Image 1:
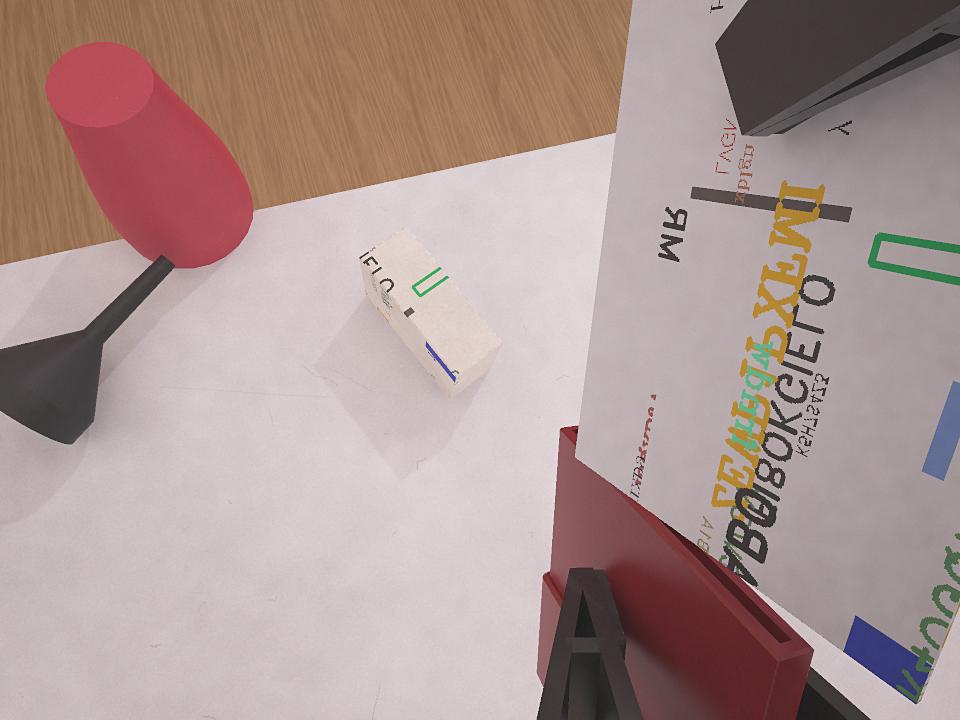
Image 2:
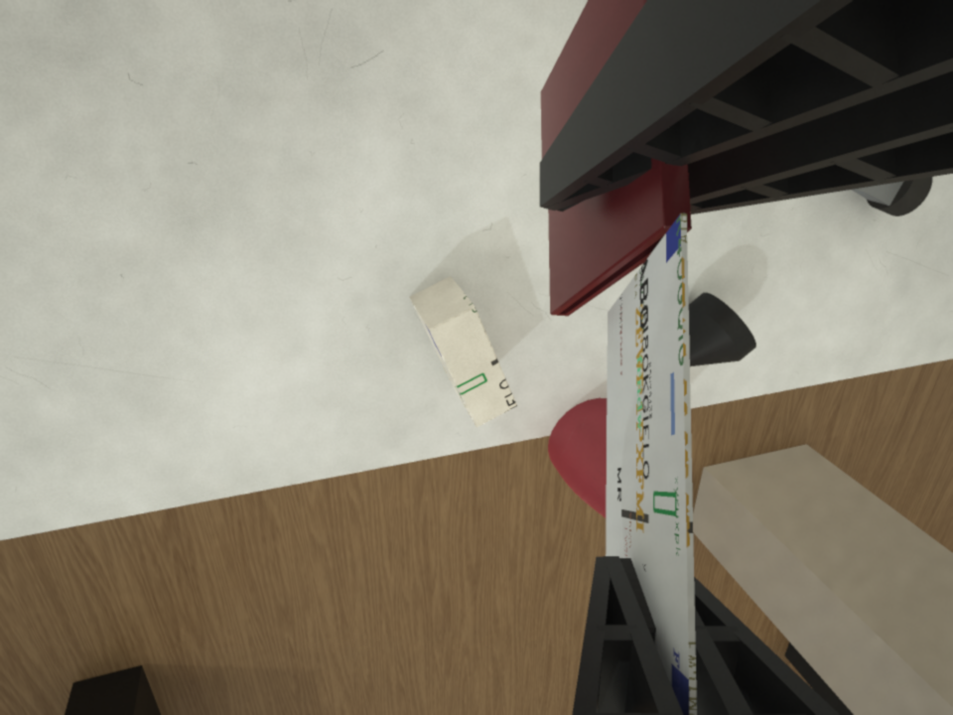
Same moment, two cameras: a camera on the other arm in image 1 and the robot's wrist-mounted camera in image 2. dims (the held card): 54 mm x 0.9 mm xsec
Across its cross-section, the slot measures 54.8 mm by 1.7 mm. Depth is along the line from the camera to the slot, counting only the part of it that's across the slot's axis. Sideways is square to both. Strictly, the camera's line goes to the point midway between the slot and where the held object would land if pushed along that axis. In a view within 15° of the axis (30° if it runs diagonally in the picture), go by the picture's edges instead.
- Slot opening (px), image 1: x=654, y=508
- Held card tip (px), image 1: x=702, y=548
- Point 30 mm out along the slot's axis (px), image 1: x=679, y=322
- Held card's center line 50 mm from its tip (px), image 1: x=789, y=157
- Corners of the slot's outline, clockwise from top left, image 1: x=573, y=431, x=581, y=430, x=788, y=635, x=775, y=639
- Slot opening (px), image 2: x=606, y=282
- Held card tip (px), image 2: x=638, y=273
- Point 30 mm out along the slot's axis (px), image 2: x=611, y=424
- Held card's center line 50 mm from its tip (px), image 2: x=639, y=544
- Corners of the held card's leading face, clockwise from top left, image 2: x=677, y=216, x=683, y=216, x=612, y=310, x=608, y=310
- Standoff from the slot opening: 2.2 mm
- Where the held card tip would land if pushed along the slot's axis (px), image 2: x=637, y=262
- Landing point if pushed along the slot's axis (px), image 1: x=700, y=562
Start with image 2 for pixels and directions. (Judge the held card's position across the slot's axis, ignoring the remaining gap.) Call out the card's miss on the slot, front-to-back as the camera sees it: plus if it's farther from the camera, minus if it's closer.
-11.1 mm
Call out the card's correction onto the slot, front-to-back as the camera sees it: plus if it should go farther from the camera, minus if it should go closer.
+11.1 mm
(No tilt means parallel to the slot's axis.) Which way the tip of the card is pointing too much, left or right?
It points too much to the right.
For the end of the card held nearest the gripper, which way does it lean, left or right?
left
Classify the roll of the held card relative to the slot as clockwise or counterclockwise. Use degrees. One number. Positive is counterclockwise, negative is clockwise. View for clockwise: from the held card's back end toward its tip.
13
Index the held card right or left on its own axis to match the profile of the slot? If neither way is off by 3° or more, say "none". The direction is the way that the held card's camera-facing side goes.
Right
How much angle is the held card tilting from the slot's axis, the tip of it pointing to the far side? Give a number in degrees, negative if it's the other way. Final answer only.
1
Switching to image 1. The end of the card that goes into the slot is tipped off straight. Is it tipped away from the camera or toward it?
toward
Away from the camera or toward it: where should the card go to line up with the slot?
Away from it
